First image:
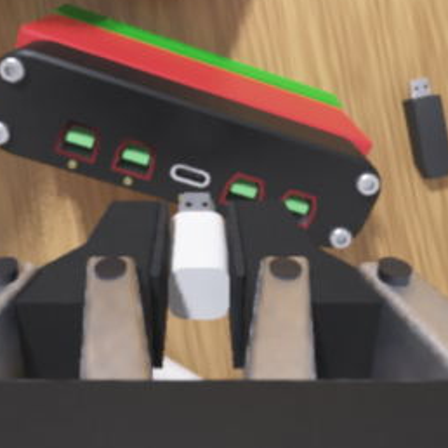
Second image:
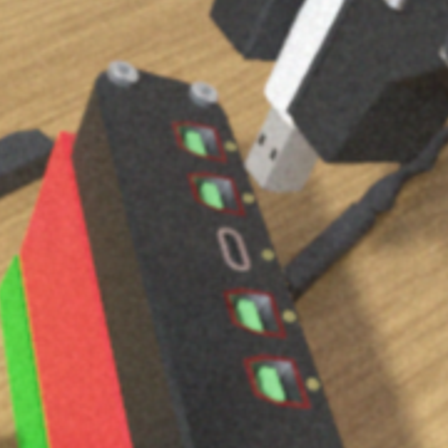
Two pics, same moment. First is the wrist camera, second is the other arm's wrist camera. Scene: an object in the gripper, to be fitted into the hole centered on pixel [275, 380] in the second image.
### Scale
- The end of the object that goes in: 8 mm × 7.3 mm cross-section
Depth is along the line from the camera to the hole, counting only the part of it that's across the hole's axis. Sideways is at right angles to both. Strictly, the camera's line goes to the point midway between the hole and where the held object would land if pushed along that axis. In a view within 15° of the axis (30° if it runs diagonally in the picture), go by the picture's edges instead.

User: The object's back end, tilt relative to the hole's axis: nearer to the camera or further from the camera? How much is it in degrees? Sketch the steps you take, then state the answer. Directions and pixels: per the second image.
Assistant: If it were straight, the object would be seen about 61° from end-on
It's seen about 60° from end-on
Its back end leans 61 - 60 = 1° nearer to the camera, so its tip points further from the camera
Answer: 1° nearer

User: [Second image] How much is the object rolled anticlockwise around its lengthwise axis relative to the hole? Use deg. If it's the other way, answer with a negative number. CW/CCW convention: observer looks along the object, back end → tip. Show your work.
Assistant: Across its tip, its midline runs from (257, 160) to (283, 193)
Matched to the hole, that would run from (264, 160) to (276, 192)
So it's rolled about 19° anticlockwise
Answer: +19

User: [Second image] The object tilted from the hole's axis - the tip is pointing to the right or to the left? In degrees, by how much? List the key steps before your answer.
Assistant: Tip at (270, 176)
10 mm back along its center line: (297, 122)
If it were straight, that would be at (299, 122)
The difference has a component of 2.1 px to the left
At about 6.59 px/mm, that's 2.1 / 6.59 = 0.3 mm
Its back end leans asin(0.3 / 10) = 2° that way, so its tip points to the right
Answer: 2° right

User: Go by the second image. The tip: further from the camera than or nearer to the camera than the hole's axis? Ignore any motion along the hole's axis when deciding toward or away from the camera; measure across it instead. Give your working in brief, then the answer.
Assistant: The second image: tip at (270, 176), hole at (275, 380)
The first image: tip at (196, 207), hole at (78, 141)
Let g be the gap along the axis, d the offset away from the second image's camera, and s the offset to the right in the second image
s ≈ -17.3 mm
In the second image it looks 26.2 mm out along the axis: 0.78 g + 0.62 d + 0.04 s = 26.2
In the first image it looks 30.3 mm across the axis (right is positive): 0.94 d - 0.33 s = 30.3
Solving: g = 13.7 mm, d = 26.2 mm
Answer: Further
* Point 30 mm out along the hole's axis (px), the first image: (40, 200)
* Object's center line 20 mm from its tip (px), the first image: (197, 258)
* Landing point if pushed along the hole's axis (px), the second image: (234, 242)
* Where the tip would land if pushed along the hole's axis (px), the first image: (196, 179)

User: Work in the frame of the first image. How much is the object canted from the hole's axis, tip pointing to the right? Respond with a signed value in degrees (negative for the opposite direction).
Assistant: 0

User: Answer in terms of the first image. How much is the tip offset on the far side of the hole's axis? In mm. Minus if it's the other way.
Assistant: +1.5

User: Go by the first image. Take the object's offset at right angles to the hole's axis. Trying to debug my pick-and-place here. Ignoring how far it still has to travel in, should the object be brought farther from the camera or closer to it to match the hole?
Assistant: Closer
